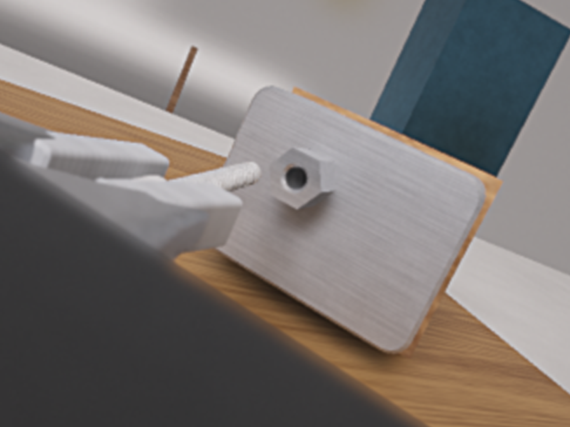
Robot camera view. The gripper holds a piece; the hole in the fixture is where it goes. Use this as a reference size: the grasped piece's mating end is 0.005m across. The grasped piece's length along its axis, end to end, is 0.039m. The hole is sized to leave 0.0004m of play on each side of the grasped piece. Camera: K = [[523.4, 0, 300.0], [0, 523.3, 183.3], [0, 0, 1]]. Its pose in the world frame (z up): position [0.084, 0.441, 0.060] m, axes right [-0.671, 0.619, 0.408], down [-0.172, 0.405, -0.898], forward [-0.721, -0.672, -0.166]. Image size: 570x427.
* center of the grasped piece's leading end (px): (251, 172)
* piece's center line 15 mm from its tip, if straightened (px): (216, 172)
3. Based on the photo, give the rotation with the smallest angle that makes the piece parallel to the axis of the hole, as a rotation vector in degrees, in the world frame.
[3, -6, -4]
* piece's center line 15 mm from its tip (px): (217, 182)
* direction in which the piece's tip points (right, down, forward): [0.34, -0.14, 0.93]
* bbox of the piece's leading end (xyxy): [241, 161, 261, 183]
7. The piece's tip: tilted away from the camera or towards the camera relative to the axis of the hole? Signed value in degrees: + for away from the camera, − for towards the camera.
0
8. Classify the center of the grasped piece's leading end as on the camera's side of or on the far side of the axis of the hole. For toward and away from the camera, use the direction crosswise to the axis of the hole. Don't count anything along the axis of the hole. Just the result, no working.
far side
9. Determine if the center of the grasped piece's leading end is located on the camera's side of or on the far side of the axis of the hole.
far side
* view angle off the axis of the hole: 21 degrees
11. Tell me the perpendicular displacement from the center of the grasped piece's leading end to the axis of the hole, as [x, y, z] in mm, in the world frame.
[-1.9, 4.0, 0.8]
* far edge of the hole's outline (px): (283, 178)
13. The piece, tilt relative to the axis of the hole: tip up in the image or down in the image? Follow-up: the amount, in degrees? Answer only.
up, 7 degrees
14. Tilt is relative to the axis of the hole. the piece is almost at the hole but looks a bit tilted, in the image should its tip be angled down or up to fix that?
its tip should be angled down.
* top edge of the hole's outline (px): (294, 166)
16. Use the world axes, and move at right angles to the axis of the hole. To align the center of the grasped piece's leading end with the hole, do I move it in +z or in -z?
+z
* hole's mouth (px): (294, 178)
